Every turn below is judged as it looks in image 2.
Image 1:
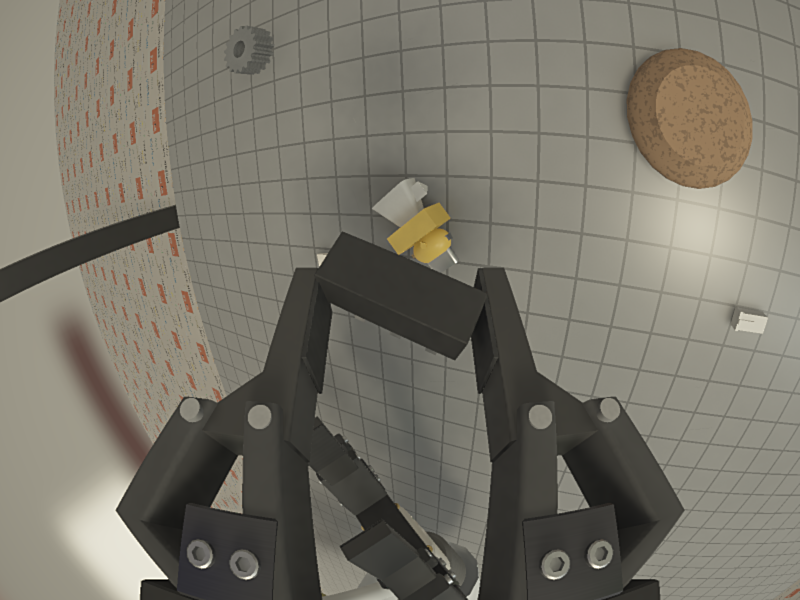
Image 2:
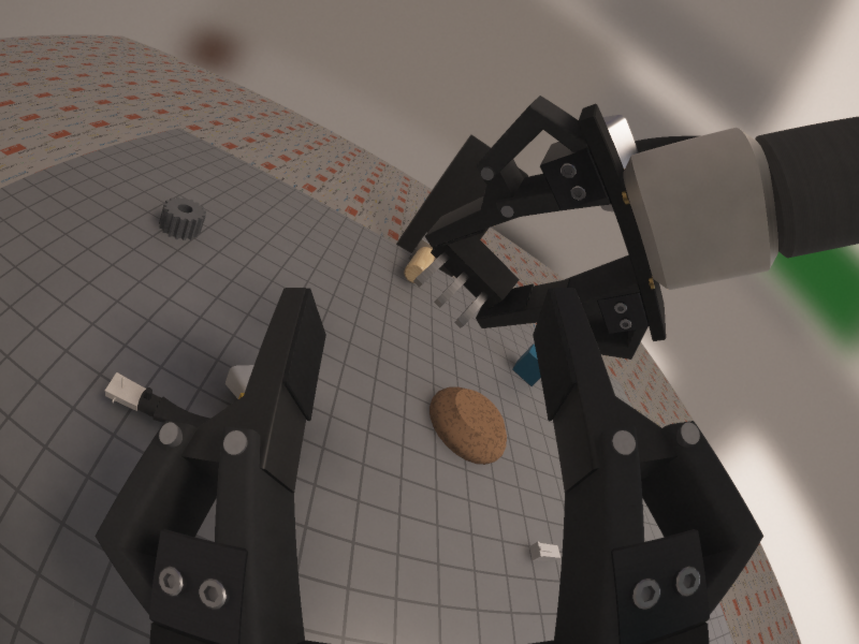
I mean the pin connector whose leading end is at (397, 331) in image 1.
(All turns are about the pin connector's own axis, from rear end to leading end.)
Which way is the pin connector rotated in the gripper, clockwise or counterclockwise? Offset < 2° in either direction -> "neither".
Counterclockwise
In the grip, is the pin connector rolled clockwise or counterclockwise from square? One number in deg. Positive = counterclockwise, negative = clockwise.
+25
